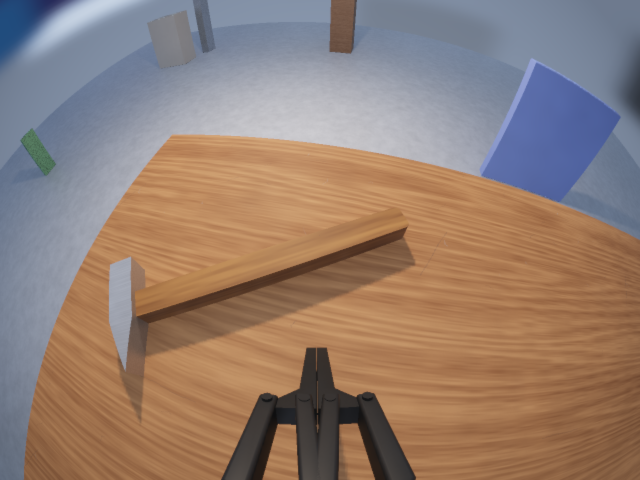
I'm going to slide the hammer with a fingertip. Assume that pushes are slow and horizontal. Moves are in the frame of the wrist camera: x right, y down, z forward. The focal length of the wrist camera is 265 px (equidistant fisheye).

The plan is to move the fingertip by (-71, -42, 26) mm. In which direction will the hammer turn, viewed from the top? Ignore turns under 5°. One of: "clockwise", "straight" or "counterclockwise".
counterclockwise
